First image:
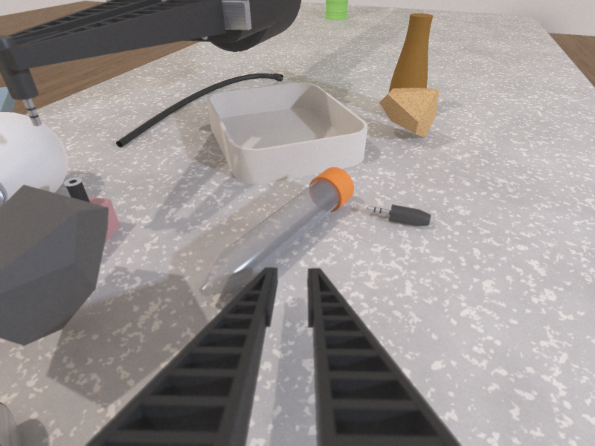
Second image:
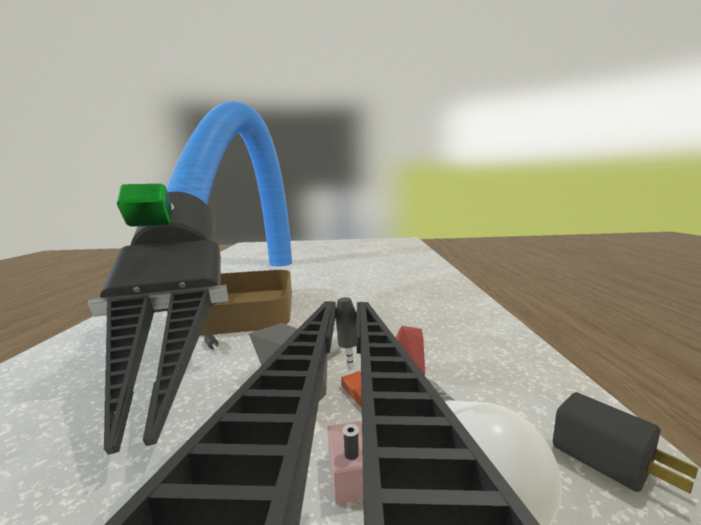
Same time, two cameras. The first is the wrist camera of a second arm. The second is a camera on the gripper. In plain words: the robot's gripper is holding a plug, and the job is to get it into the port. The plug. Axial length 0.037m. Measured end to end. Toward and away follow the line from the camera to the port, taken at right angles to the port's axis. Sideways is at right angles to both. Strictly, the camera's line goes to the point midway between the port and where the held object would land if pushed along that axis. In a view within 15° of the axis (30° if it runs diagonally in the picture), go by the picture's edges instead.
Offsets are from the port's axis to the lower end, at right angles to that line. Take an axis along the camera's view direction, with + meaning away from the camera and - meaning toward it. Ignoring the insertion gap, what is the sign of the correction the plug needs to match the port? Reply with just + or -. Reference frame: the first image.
+
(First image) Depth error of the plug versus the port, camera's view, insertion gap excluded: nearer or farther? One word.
nearer
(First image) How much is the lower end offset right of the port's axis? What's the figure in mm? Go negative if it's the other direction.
-4
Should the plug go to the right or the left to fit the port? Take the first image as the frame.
It should go to the right.
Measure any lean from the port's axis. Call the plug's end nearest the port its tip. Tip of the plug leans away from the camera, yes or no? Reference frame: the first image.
Yes
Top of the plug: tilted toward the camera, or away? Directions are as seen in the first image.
Toward
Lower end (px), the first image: [37, 125]
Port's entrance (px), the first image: [73, 181]
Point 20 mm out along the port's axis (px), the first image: [58, 146]
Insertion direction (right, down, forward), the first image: [-0.01, 0.79, 0.61]
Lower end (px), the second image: [350, 368]
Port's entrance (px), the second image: [350, 430]
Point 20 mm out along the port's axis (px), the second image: [349, 396]
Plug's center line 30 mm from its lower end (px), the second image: [345, 313]
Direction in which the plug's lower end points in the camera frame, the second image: [0.09, 0.97, 0.21]
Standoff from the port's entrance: 32 mm
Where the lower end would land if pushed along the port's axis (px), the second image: [352, 423]
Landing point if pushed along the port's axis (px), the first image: [64, 185]
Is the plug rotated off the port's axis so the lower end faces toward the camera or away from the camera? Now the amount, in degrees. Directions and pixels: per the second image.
Toward, 1°
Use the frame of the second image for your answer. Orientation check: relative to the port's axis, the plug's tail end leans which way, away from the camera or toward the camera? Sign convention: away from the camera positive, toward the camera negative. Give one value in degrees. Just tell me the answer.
1
